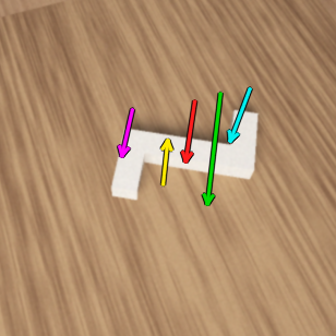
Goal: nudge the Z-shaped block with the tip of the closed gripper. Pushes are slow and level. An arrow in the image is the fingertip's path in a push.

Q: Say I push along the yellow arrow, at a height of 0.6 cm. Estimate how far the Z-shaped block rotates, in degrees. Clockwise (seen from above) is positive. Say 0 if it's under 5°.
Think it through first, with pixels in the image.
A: The push goes from (163, 184) to (167, 140).
In the image, it goes mostly up.
The center of mass is at (186, 153).
The push's line passes left of the center of mass.
Pushing up, left of the center of mass, turns it clockwise.
Answer: 22
